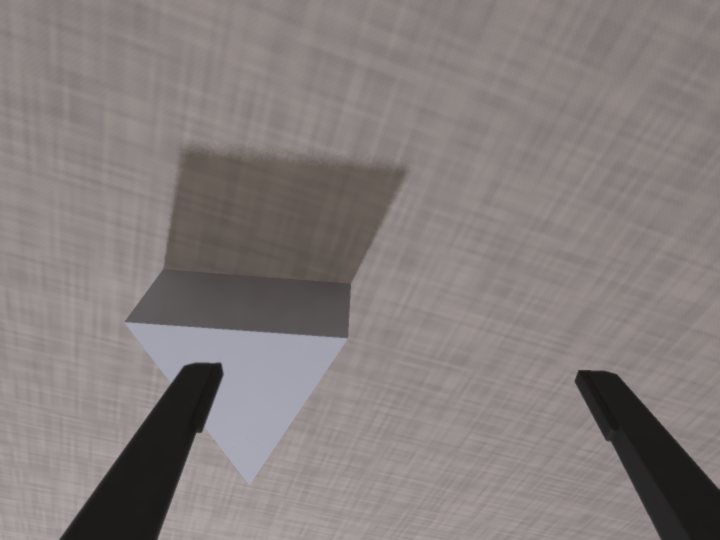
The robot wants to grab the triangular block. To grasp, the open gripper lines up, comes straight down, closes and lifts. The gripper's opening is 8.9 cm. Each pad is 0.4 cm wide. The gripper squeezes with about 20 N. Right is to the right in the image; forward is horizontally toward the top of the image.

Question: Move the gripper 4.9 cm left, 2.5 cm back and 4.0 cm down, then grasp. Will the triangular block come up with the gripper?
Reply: Yes

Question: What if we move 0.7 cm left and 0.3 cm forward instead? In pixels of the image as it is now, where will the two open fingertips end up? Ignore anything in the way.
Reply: [193, 359] and [550, 366]

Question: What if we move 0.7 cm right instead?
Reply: [250, 368] and [603, 375]

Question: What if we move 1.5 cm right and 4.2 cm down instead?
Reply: [301, 278] and [569, 283]

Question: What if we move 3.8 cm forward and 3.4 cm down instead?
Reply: [234, 175] and [561, 180]

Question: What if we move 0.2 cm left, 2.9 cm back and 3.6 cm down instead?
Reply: [257, 354] and [508, 359]

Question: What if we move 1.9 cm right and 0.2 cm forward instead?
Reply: [299, 361] and [656, 368]

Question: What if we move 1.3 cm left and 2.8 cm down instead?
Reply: [205, 303] and [496, 308]
